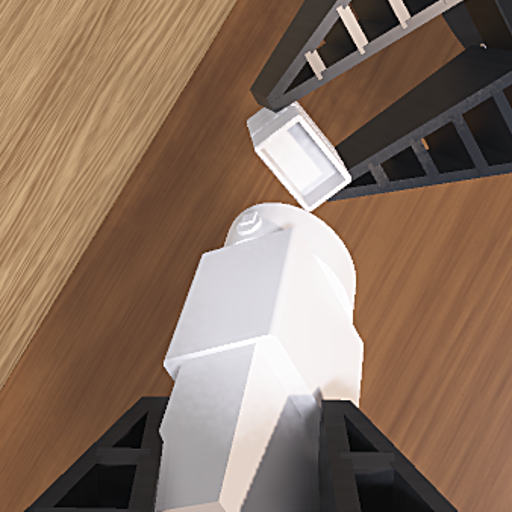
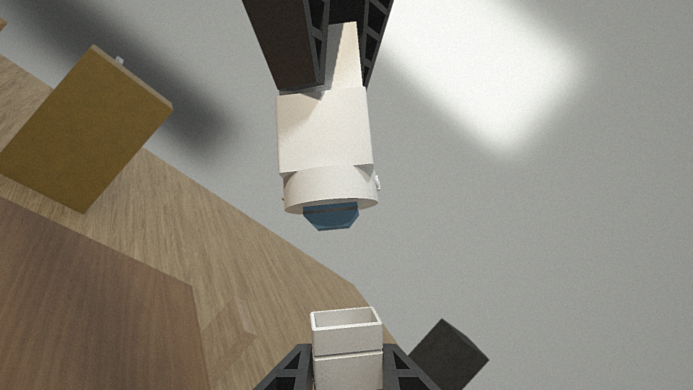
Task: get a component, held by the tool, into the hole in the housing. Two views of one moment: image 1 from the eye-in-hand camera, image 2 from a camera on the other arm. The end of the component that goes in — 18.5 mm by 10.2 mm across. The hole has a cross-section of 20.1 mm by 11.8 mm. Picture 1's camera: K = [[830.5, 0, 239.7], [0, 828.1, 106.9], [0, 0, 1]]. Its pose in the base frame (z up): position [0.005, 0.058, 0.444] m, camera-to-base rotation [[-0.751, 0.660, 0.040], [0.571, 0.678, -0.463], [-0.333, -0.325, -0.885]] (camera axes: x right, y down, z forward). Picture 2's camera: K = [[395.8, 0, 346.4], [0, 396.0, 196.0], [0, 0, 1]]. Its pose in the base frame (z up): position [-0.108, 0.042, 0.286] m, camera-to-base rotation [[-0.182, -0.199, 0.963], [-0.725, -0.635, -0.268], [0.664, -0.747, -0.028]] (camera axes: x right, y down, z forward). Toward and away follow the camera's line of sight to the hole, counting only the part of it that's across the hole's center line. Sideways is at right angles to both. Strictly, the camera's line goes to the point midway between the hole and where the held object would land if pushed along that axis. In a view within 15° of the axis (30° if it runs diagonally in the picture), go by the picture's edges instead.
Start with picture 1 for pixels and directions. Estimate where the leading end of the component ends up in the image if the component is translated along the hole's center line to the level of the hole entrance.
(279, 192)
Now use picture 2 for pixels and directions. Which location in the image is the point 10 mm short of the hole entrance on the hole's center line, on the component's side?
(343, 288)
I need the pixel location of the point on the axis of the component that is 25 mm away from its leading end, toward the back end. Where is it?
(327, 159)
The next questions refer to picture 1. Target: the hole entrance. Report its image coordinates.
(304, 165)
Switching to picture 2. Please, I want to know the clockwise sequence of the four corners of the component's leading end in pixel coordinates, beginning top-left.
(316, 228), (348, 225), (349, 228), (318, 231)
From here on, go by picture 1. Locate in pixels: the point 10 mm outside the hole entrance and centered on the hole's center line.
(310, 180)
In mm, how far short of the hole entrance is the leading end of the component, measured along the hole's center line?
28.3 mm
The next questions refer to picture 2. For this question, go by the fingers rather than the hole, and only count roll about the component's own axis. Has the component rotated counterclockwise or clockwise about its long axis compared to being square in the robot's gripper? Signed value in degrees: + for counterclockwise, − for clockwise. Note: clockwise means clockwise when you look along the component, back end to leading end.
28
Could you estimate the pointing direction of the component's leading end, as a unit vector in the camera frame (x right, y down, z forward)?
[0.08, 0.97, -0.22]
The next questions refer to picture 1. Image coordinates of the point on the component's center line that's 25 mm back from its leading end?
(278, 324)
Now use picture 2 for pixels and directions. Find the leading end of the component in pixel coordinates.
(333, 228)
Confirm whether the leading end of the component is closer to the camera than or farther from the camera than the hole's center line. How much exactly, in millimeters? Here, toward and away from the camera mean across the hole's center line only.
8.9 mm farther
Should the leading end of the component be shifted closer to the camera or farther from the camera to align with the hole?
Closer
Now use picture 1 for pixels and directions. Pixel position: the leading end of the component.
(295, 243)
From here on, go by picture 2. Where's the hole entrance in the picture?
(344, 317)
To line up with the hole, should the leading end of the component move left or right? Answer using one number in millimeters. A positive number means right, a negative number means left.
2.9
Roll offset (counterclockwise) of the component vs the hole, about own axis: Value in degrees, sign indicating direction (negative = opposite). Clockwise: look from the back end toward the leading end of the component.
-11
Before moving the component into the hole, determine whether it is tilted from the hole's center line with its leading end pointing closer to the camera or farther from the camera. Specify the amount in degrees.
20° closer
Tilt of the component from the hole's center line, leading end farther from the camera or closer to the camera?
Closer
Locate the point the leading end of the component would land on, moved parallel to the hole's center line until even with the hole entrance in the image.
(335, 307)
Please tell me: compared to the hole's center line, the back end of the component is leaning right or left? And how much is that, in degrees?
2° left
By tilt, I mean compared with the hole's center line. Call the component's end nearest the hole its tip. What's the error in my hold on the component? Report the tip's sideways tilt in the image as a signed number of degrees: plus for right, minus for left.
2°
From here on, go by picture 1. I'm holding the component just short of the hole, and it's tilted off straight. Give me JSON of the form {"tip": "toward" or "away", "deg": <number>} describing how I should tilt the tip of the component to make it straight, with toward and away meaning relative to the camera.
{"tip": "away", "deg": 6}
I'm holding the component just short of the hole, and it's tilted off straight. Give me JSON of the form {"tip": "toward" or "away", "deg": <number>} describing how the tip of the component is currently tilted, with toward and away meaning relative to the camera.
{"tip": "toward", "deg": 6}
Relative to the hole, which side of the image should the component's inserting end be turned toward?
Left
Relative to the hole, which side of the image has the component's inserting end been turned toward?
Right
